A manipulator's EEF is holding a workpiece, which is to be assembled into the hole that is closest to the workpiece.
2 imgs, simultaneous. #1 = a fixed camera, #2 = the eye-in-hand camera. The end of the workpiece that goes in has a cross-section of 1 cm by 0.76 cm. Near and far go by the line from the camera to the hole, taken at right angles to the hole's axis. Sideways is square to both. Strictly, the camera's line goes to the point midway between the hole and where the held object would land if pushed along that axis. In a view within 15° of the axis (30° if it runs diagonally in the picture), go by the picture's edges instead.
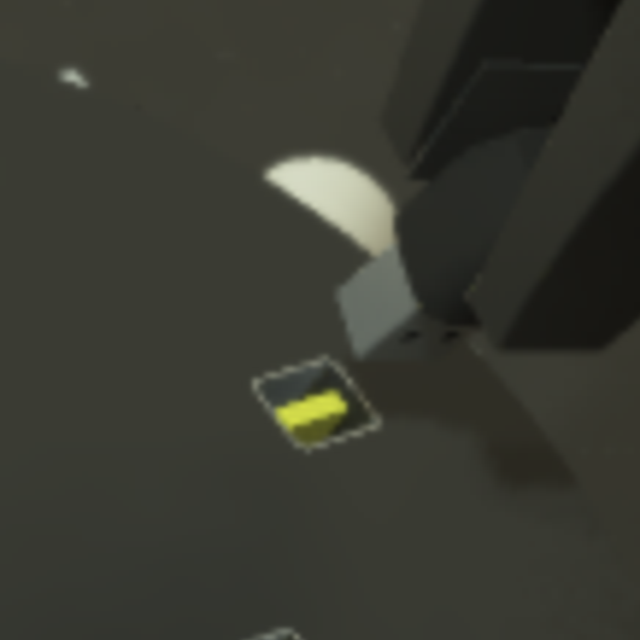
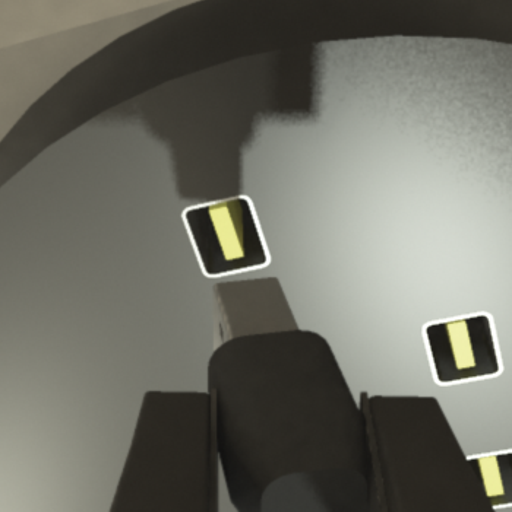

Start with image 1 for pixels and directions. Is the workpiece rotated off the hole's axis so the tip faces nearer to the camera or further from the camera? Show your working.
If it were straight, the workpiece would be seen about 51° from end-on
It's seen about 47° from end-on
Its tail end leans 51 - 47 = 4° nearer to the camera, so its tip points further from the camera
So: Further
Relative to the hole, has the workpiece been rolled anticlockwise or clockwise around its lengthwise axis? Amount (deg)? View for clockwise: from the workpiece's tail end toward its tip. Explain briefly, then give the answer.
Across its tip, its midline runs from (375, 292) to (397, 362)
Matched to the hole, that would run from (367, 292) to (405, 361)
So it's rolled about 16° clockwise
So: Clockwise, 16 degrees
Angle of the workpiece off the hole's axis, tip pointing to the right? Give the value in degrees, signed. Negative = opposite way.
-10
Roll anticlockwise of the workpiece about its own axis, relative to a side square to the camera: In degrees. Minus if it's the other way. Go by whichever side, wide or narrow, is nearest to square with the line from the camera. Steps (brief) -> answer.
Across its tip, its midline runs from (375, 292) to (397, 362)
Square to the camera, that would run from (360, 296) to (412, 357)
So it's rolled about 32° clockwise
So: -32
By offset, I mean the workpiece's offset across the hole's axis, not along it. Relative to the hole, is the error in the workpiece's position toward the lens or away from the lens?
Toward the lens
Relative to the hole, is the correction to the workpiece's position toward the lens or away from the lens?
Away from the lens
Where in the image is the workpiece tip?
(386, 327)
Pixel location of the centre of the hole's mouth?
(316, 403)
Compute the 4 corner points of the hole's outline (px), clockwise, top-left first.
(252, 383), (330, 359), (378, 423), (301, 449)
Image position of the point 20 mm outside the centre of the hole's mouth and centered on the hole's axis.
(411, 271)
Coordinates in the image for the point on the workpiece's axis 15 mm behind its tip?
(478, 249)
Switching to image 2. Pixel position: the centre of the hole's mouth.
(226, 237)
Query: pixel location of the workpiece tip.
(245, 314)
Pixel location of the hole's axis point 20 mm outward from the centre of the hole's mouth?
(227, 344)
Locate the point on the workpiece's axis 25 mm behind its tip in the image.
(302, 479)
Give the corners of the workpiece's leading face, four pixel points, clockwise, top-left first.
(212, 282), (278, 275), (277, 345), (213, 353)
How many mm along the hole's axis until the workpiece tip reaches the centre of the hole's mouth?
14.3 mm
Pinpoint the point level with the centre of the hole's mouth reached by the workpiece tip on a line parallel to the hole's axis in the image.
(243, 241)
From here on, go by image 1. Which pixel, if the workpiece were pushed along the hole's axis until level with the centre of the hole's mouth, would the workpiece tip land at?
(318, 421)
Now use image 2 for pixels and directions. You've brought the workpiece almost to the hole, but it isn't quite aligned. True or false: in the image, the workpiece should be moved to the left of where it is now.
True
